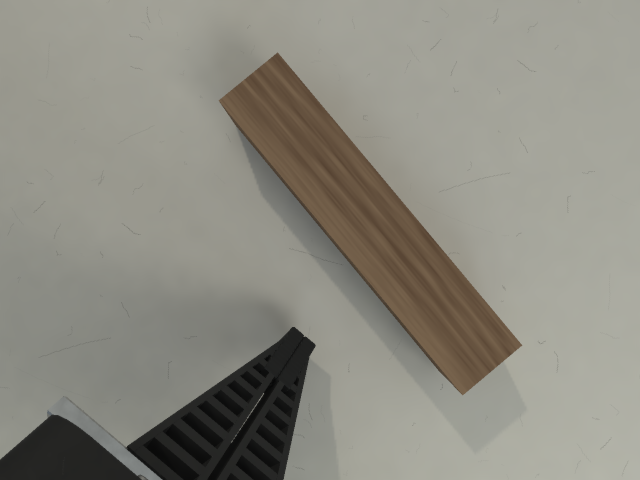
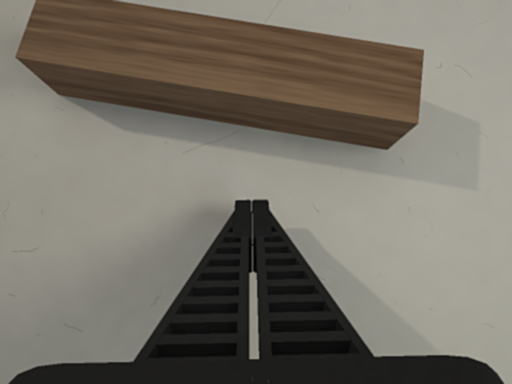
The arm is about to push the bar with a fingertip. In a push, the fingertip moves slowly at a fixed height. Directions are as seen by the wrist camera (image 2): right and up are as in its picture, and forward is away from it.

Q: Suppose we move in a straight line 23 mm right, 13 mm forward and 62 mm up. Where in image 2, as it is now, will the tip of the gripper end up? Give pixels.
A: (300, 84)

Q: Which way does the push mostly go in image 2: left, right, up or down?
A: up

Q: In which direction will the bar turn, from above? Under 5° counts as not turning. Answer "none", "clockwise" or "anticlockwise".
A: anticlockwise
